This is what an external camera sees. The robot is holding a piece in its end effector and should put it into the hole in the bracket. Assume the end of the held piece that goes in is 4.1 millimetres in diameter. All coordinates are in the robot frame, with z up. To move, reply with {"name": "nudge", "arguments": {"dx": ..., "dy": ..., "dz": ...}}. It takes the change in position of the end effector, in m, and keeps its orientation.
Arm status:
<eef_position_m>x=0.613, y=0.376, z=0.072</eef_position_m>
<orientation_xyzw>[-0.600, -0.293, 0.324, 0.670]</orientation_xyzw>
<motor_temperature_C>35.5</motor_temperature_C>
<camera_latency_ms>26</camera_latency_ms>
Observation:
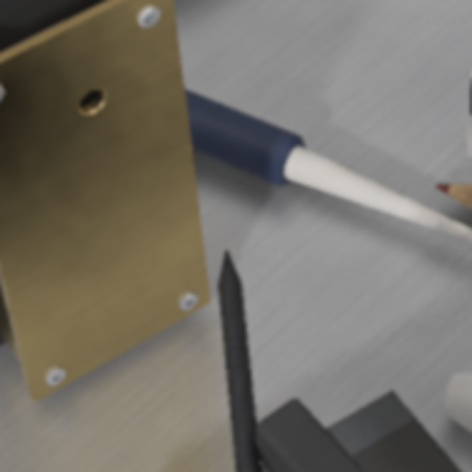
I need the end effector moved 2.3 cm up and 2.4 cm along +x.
{"name": "nudge", "arguments": {"dx": 0.024, "dy": 0.000, "dz": 0.023}}
